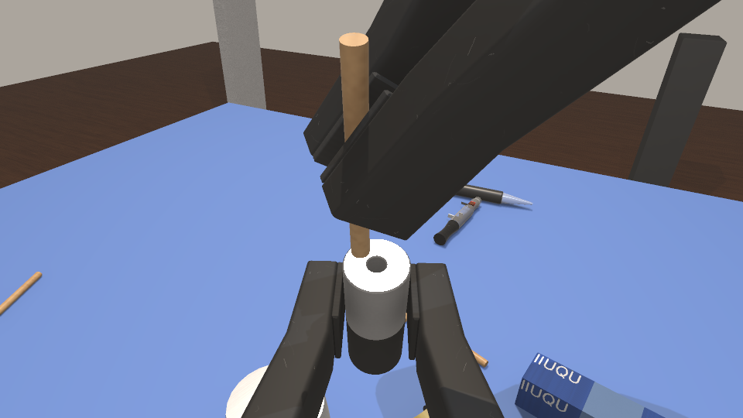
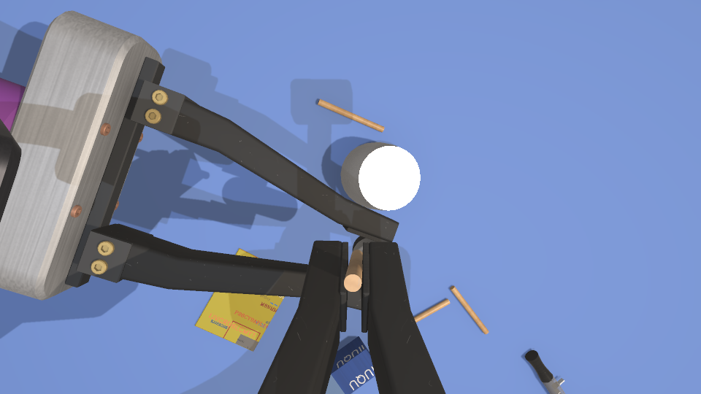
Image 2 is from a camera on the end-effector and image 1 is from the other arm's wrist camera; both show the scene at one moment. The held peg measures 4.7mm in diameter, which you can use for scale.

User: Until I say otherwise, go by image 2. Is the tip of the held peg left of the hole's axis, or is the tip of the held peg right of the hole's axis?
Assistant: Left
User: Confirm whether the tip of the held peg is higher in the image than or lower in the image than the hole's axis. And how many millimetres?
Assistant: Higher, 7.0 mm
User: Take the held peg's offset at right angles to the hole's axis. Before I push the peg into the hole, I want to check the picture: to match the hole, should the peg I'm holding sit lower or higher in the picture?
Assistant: lower
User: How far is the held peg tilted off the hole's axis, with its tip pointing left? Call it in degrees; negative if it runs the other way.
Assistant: -1
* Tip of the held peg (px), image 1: (360, 250)
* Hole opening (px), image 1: (376, 264)
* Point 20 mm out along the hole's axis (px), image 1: (377, 216)
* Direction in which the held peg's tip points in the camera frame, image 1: [0.00, 0.69, 0.73]
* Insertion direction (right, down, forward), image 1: [0.00, 0.71, 0.71]
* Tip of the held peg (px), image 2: (357, 255)
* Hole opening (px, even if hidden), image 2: (374, 266)
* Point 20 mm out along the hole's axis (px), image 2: (376, 274)
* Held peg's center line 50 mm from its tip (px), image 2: (353, 280)
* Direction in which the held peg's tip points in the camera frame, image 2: [0.04, 0.01, 1.00]
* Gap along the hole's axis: 17.2 mm
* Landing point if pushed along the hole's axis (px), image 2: (357, 249)
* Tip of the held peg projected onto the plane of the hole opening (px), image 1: (361, 290)
